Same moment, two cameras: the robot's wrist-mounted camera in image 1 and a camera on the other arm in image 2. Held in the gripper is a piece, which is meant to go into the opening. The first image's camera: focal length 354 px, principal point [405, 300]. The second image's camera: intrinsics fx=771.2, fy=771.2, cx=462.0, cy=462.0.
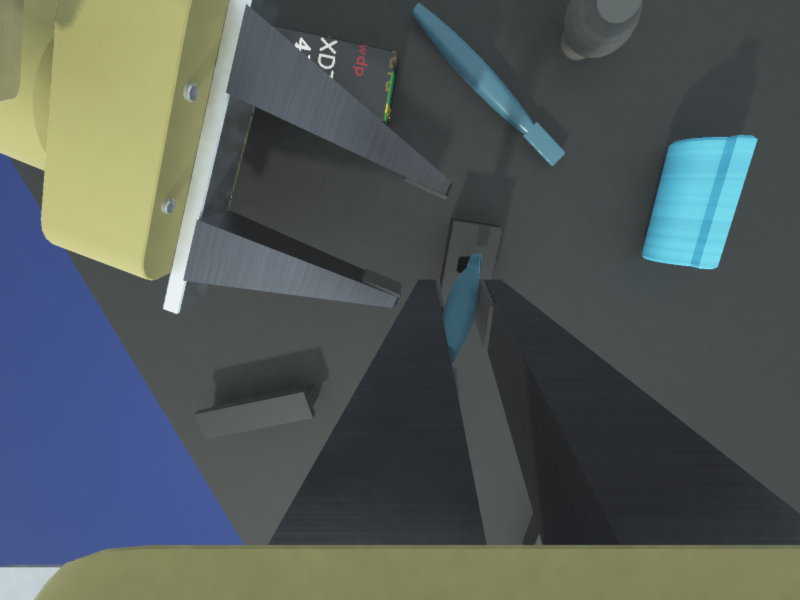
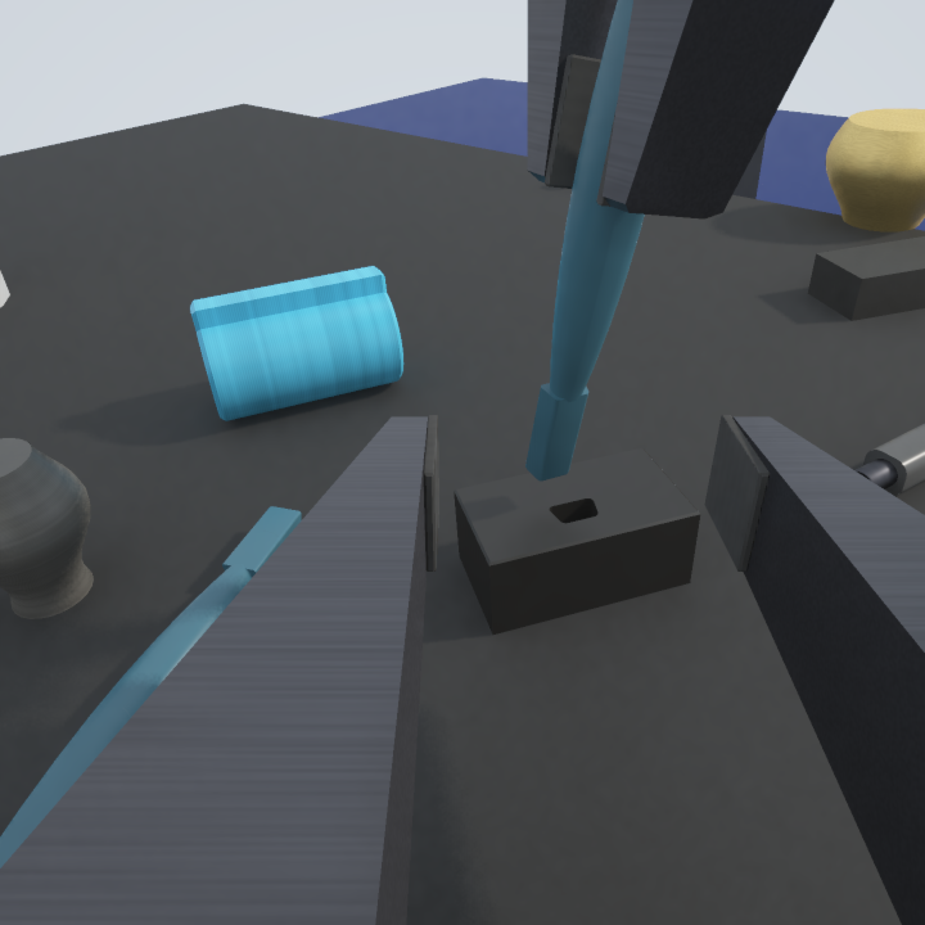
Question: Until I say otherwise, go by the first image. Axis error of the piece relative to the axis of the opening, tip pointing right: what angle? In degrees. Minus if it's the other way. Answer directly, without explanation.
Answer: +12

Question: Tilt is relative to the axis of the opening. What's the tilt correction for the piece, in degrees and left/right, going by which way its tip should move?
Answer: 12° left

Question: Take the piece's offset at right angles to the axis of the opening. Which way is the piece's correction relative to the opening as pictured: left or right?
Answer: Left

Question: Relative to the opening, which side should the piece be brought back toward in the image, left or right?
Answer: Left

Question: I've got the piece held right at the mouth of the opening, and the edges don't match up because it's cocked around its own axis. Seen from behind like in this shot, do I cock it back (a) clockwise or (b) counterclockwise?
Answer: a

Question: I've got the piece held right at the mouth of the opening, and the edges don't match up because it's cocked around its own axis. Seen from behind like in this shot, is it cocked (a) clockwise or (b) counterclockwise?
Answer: b

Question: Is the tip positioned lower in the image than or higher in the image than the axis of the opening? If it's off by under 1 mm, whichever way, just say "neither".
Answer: Higher

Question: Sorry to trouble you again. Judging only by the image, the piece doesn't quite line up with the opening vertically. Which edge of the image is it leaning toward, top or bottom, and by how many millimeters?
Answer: Top, 3.1 mm

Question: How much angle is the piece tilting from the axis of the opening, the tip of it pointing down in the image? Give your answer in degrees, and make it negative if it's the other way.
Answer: -4

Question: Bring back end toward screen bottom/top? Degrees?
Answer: Toward screen top, 4°
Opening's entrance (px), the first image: [463, 265]
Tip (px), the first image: [476, 261]
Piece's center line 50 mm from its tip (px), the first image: [464, 297]
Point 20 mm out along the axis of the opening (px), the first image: [468, 273]
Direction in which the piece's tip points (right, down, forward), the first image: [0.25, -0.33, 0.91]
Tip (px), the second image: [548, 469]
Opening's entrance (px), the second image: [575, 510]
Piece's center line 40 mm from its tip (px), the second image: [591, 278]
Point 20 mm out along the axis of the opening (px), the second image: [578, 419]
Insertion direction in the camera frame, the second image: [0.06, 0.81, 0.58]
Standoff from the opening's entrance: 7.6 mm
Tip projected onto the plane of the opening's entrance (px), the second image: [548, 502]
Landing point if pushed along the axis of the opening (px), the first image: [473, 258]
